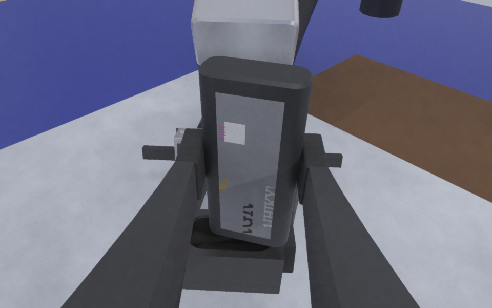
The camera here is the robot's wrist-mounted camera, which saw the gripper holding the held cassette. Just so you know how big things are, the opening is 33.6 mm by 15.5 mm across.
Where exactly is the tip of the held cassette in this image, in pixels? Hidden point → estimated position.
[248, 229]

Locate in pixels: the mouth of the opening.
[231, 232]

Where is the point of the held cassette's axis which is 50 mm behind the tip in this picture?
[253, 119]

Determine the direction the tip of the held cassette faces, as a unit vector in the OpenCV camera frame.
[-0.01, 0.76, 0.65]

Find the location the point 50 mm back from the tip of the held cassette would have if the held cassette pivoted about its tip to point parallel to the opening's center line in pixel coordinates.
[253, 117]

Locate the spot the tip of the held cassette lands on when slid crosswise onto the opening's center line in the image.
[230, 222]

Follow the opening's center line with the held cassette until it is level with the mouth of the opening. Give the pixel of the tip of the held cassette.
[248, 239]

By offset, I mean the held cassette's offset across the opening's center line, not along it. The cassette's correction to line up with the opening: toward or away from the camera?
Away

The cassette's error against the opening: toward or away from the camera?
Toward

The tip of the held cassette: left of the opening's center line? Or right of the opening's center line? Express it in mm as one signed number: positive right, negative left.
6.8

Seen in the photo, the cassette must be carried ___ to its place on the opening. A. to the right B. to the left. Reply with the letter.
B

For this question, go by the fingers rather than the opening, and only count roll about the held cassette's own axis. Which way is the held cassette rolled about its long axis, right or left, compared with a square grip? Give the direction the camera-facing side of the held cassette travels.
Left

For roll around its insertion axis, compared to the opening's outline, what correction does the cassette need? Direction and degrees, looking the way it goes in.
Counterclockwise 12°

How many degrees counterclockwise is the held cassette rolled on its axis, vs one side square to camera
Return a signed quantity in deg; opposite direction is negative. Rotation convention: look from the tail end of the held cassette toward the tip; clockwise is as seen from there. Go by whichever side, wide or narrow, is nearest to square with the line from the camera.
-12
